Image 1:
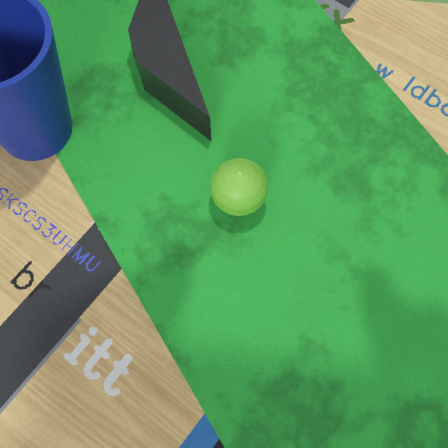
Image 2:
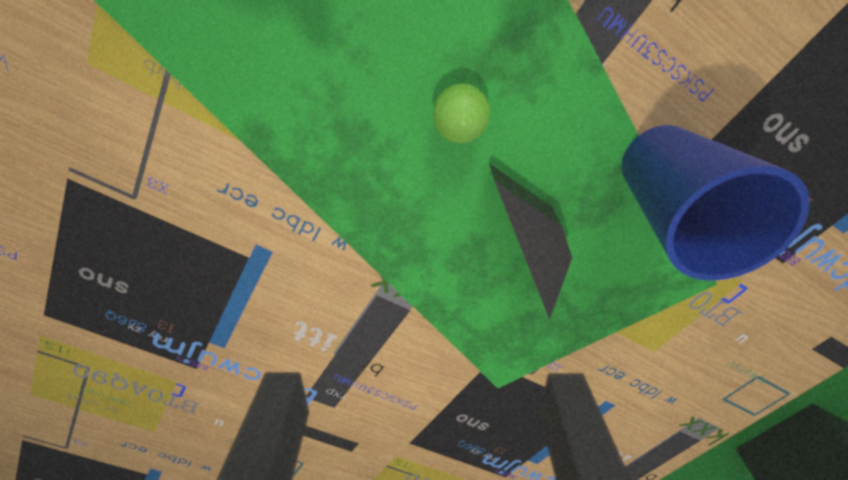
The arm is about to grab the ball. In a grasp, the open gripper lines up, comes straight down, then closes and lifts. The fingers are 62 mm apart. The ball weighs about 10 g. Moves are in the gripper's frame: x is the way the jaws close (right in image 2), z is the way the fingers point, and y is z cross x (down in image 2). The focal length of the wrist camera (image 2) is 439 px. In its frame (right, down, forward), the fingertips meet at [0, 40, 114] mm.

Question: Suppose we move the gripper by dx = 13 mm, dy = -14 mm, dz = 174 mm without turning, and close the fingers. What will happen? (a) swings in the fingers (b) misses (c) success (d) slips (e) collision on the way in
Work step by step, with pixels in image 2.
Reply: Open fingertips: [394, 125] and [501, 126]
Their height above the table: 18 mm
Way in: clear.
The fingers overlap it by 15 mm from their tips.
Width at the pads: 32 mm
Once gripped, the pads press on it about 10° from head-on.
Weight: about 10 g
Center of mass: [461, 113], 6 mm horizontally from the middle of where it's gripped
The pads can hold that.
Answer: c
